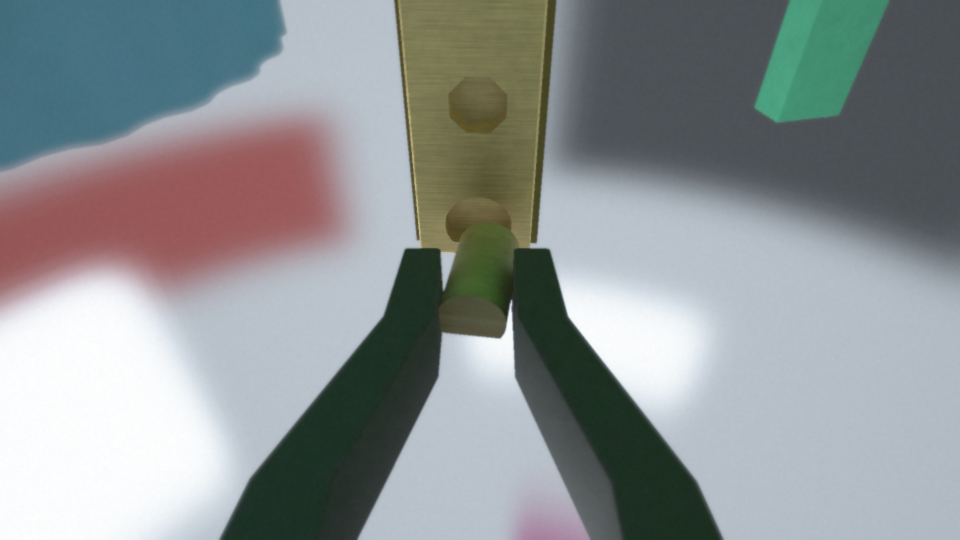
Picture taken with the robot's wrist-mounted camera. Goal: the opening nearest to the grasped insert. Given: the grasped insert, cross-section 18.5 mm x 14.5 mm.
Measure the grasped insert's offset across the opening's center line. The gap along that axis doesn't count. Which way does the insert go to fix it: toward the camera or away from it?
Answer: Toward the camera, 1.7 mm.
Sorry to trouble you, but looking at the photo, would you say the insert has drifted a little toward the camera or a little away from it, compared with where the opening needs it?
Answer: away
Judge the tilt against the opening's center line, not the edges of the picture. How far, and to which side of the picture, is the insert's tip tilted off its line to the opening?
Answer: 6° to the right
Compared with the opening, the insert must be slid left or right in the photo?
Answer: Left
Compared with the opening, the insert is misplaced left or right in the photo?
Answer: Right
